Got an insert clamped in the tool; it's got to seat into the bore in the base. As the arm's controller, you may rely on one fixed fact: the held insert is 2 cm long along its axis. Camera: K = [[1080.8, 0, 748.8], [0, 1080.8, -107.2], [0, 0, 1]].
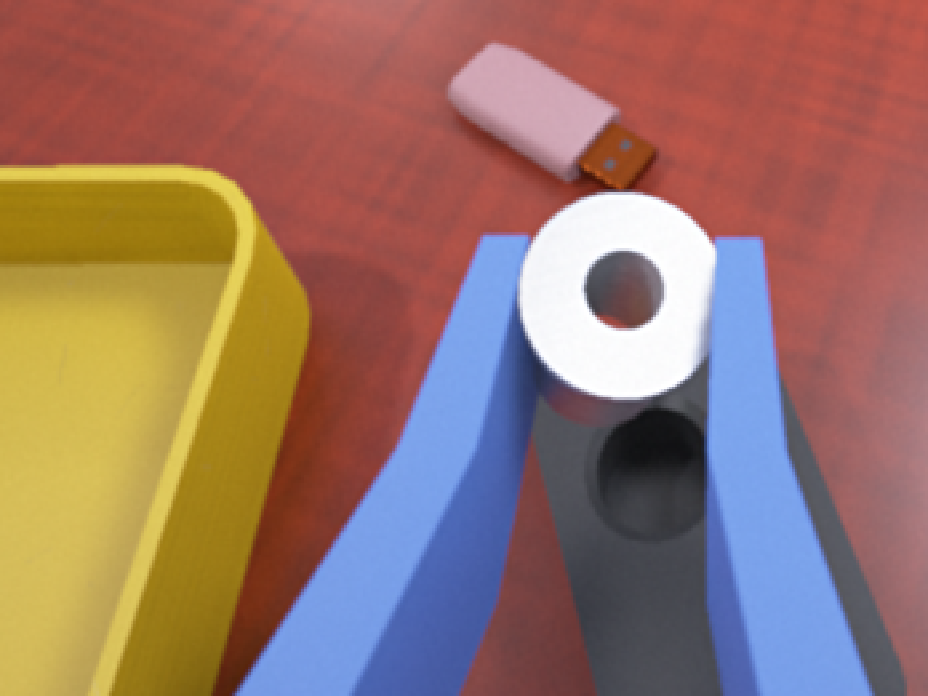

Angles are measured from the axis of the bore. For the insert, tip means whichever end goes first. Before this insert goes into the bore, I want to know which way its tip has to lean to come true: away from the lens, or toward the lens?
Toward the lens
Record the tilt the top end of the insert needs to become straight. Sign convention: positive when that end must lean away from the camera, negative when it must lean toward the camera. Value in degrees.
4°
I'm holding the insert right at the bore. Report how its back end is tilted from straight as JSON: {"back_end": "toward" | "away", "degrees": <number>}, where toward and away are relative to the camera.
{"back_end": "toward", "degrees": 4}
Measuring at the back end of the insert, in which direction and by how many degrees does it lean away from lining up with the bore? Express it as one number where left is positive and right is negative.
-12°
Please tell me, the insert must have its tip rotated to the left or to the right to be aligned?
To the right.
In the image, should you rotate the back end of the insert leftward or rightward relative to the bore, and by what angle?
Leftward, 12°
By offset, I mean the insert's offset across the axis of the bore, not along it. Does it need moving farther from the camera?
No.
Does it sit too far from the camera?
Yes.
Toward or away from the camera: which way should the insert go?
Toward the camera
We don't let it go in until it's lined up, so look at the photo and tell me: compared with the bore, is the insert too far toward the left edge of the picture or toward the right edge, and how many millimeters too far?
Toward the left edge, 5.0 mm
